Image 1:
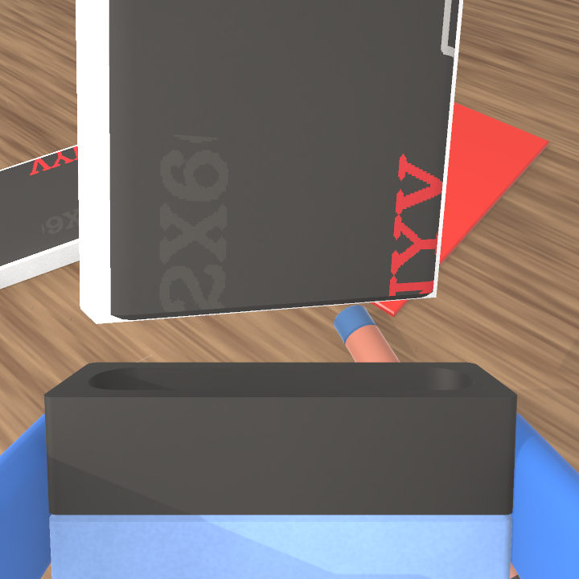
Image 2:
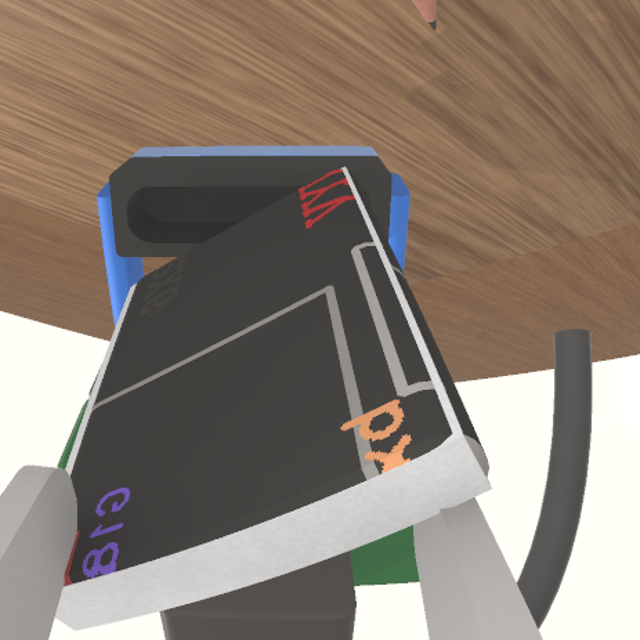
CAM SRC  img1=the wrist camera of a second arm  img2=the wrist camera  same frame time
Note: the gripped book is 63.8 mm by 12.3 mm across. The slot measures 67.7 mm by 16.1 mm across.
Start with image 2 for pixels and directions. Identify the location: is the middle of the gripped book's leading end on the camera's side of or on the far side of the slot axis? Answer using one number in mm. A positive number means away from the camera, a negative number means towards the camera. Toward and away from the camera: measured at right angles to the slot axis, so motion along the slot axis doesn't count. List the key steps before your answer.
Image 2: leading end at (245, 244), slot at (249, 214)
Image 1: leading end at (280, 302), slot at (281, 377)
Let g be the gap along the axis, d the offset away from image 2's camera, and s the offset to the right in image 2
s ≈ 0.5 mm
In image 2 it looks 7.3 mm out along the axis: 0.3 g + 0.95 d - 0.01 s = 7.3
In image 1 it looks 12.8 mm out along the axis: 0.97 g - 0.24 d - 0.05 s = 12.8
Solving: g = 14.0 mm, d = 3.3 mm
So: +3.3
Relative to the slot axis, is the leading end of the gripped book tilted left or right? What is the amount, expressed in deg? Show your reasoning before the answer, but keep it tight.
Leading end at (245, 244)
50 mm back along its center line: (240, 363)
If it were straight, that would be at (226, 344)
The difference has a component of 17.5 px right
At about 5.79 px/mm, that's 17.5 / 5.79 = 3.0 mm
Its rear end leans asin(3.0 / 50) = 3° that way, so its leading end points left
So: 3° left
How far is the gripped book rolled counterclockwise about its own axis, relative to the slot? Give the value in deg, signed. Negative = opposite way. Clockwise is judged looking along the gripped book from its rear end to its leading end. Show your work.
Across its leading end, its midline runs from (144, 300) to (356, 182)
Matched to the slot, that would run from (121, 246) to (370, 242)
So it's rolled about 30° counterclockwise
So: +30
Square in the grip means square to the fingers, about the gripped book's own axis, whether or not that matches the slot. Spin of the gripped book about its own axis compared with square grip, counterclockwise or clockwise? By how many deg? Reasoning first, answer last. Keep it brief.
Across its leading end, its midline runs from (144, 300) to (356, 182)
Square in the fingers, that would run from (121, 246) to (370, 241)
So it's rolled about 30° counterclockwise
So: 30° counterclockwise
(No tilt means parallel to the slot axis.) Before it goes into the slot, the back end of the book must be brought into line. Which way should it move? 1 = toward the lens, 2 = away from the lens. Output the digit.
1
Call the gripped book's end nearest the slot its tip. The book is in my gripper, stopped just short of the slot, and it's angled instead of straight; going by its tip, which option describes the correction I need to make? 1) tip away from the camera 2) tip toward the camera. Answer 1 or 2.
1
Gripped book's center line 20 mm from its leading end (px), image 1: (285, 183)
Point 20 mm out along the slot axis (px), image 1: (281, 265)
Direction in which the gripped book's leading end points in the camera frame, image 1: [-0.05, 0.98, 0.18]
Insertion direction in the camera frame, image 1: [0.00, 0.99, 0.11]
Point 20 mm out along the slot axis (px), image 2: (244, 240)
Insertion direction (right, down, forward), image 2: [0.00, -0.34, 0.94]
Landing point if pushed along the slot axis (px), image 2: (248, 226)
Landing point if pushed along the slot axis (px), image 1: (280, 382)
